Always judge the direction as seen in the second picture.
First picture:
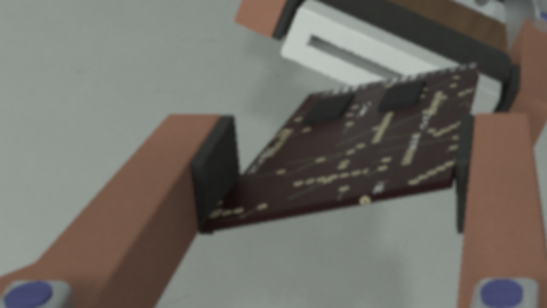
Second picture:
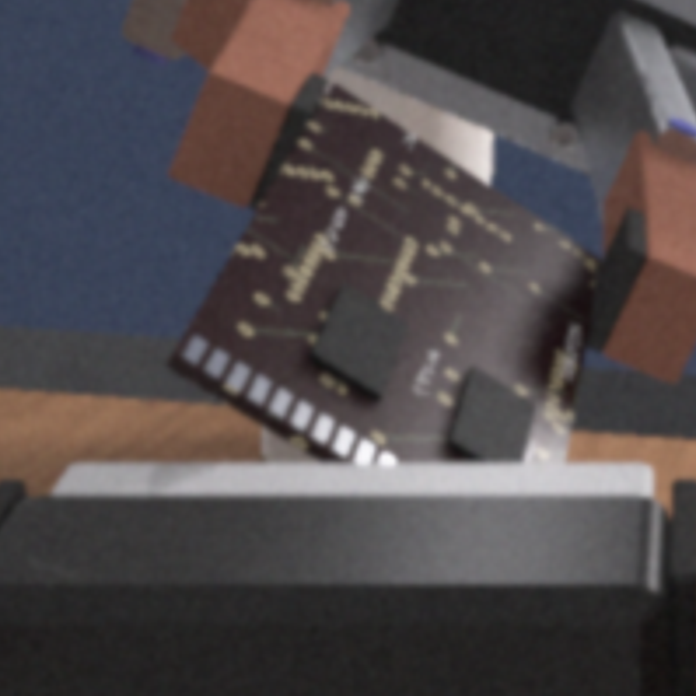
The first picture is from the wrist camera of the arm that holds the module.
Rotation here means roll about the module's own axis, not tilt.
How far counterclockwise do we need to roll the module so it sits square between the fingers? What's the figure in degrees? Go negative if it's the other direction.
+11
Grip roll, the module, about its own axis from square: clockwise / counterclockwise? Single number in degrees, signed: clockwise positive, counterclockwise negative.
+11
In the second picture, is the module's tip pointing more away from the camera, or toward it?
Toward
